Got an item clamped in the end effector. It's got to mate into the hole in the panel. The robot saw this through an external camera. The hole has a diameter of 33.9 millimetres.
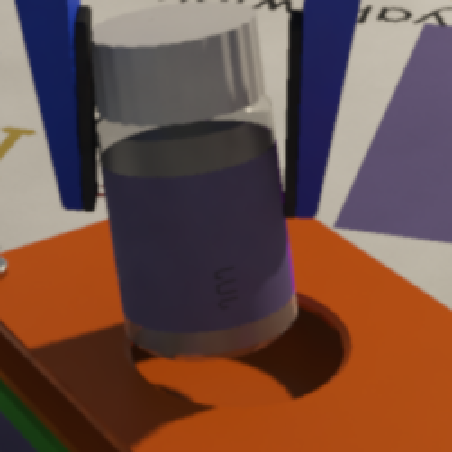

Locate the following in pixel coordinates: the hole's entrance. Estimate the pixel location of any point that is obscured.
[237, 340]

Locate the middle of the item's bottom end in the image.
[212, 329]

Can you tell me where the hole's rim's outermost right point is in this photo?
[344, 341]

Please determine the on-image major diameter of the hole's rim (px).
213 px

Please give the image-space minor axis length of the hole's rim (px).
117 px

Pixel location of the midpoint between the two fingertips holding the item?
[189, 206]

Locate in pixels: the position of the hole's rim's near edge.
[238, 403]

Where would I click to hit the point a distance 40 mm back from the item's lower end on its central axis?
[179, 86]

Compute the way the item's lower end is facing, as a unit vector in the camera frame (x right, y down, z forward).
[0.15, 0.95, 0.28]

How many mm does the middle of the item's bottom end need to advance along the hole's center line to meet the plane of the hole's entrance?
3 mm

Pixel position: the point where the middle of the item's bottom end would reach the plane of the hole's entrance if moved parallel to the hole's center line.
[212, 347]

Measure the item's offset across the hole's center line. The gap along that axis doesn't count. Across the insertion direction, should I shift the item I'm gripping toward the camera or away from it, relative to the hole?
I should shift it away from the camera.

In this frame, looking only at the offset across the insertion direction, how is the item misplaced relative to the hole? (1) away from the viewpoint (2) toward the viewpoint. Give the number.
2

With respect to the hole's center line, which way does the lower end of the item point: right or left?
Right

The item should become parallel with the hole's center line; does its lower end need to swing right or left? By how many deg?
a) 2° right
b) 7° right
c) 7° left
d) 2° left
c

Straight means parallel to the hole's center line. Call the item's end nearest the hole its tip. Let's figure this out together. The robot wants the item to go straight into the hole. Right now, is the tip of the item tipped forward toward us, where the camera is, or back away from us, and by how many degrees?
Forward toward us, 9 degrees.

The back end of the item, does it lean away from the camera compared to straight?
Yes

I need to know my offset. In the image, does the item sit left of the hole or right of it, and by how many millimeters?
Left of it, 4 mm

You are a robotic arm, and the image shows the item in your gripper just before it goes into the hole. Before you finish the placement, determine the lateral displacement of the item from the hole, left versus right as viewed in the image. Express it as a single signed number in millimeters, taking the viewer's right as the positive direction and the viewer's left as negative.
-4 mm
